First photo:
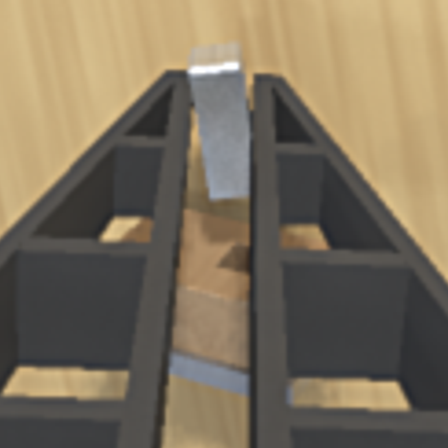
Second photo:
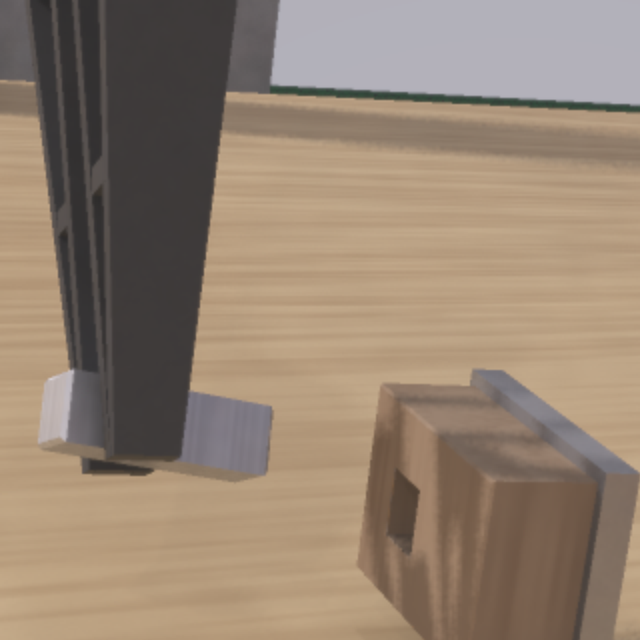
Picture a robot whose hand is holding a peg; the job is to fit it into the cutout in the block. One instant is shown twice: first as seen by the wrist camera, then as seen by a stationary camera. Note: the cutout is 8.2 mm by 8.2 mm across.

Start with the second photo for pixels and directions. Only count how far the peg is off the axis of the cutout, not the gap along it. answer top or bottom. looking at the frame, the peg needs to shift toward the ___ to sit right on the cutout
bottom
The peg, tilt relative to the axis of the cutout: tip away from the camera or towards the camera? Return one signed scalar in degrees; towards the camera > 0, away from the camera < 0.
-7
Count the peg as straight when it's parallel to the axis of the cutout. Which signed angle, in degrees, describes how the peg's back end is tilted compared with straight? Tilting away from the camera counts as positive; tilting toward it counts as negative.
-7°
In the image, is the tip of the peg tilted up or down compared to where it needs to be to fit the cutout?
down
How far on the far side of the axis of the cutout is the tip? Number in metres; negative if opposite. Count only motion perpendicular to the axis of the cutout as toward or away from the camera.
-0.0011
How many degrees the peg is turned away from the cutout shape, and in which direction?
25° counterclockwise
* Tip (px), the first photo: (235, 185)
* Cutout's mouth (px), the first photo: (247, 259)
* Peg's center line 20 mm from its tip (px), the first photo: (218, 78)
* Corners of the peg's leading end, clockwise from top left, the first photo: (215, 175), (256, 170), (256, 195), (214, 200)
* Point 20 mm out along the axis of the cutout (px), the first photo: (247, 152)
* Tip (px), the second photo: (257, 445)
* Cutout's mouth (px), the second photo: (402, 513)
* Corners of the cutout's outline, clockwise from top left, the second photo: (395, 467), (419, 491), (410, 558), (386, 534)
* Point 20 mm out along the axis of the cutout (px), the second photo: (235, 511)
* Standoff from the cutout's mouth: 0.0179 m
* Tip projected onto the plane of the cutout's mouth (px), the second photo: (406, 448)
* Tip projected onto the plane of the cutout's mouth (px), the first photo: (235, 282)
